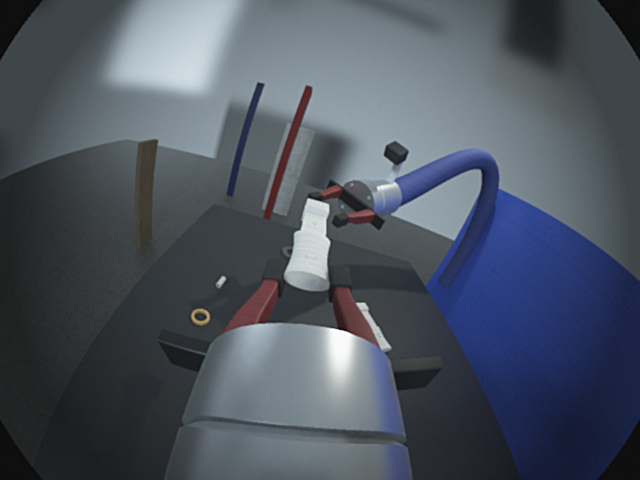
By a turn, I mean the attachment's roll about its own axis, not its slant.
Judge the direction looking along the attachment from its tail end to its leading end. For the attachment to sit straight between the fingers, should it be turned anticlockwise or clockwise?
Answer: Anticlockwise
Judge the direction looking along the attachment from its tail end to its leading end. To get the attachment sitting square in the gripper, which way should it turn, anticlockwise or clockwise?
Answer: Anticlockwise
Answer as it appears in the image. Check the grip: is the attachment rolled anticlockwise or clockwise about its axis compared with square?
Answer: Clockwise
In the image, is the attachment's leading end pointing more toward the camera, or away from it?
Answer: Away
